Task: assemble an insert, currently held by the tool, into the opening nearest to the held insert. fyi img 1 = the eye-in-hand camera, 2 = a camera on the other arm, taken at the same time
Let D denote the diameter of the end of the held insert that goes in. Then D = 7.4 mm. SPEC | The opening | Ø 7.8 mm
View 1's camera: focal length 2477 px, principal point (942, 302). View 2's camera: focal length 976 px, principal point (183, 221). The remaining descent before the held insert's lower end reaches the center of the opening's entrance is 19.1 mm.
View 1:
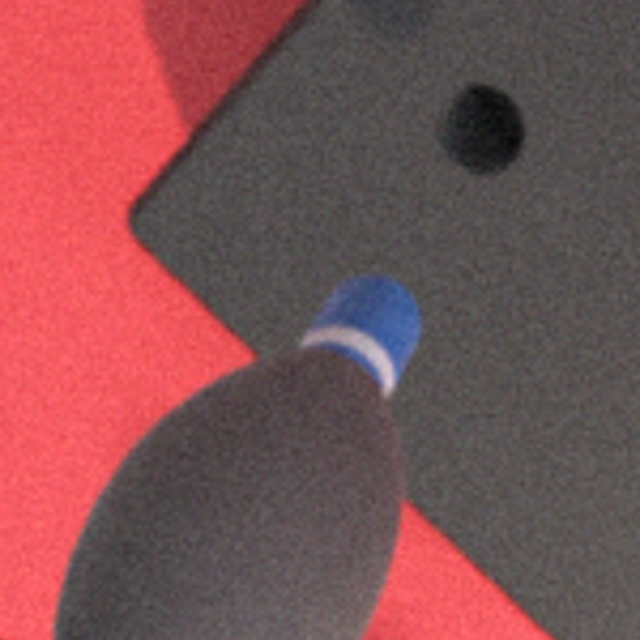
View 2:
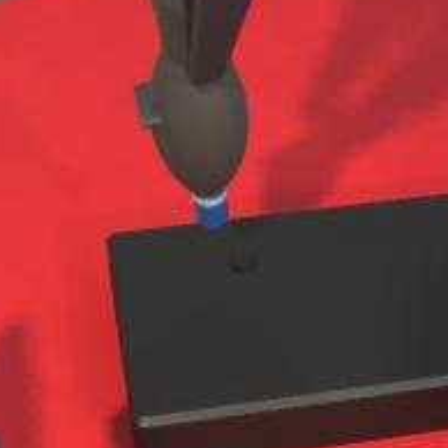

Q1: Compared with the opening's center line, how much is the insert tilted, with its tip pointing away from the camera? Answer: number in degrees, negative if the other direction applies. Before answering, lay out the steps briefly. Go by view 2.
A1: Tip at (212, 218)
30 mm back along its center line: (200, 125)
If it were straight, that would be at (212, 102)
The difference has a component of 19.5 px towards the camera
At about 2.71 px/mm, that's 19.5 / 2.71 = 7.2 mm
Its rear end leans asin(7.2 / 30) = 14° that way, so its tip points away from the camera
=> +14
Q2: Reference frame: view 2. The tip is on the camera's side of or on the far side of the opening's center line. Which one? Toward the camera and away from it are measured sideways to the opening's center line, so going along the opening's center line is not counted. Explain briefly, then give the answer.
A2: View 2: tip at (212, 218), opening at (243, 261)
View 1: tip at (379, 308), opening at (480, 129)
Let g be the gap along the axis, d the offset away from view 2's camera, and s the offset to the right in view 2
s ≈ -7.1 mm
In view 2 it looks 9.5 mm out along the axis: 0.75 g + 0.66 d + 0.01 s = 9.5
In view 1 it looks 7.7 mm across the axis (down is positive): -1.0 d - 0.06 s = 7.7
Solving: g = 19.2 mm, d = -7.3 mm
=> camera's side
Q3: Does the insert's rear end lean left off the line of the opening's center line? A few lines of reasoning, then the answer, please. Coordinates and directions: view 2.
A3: Tip at (212, 218)
30 mm back along its center line: (200, 125)
If it were straight, that would be at (212, 102)
The difference has a component of 11.0 px left
At about 5.01 px/mm, that's 11.0 / 5.01 = 2.2 mm
Its rear end leans asin(2.2 / 30) = 4° that way, so its tip points right
=> yes
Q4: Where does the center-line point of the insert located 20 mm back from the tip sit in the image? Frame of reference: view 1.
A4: (297, 452)
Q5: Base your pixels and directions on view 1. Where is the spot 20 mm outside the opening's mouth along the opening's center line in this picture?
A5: (387, 186)
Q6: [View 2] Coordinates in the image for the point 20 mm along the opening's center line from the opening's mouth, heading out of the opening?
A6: (244, 195)
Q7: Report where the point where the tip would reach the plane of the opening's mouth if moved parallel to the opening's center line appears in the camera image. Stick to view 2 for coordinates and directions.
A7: (213, 282)
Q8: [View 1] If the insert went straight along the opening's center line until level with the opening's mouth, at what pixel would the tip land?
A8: (468, 244)
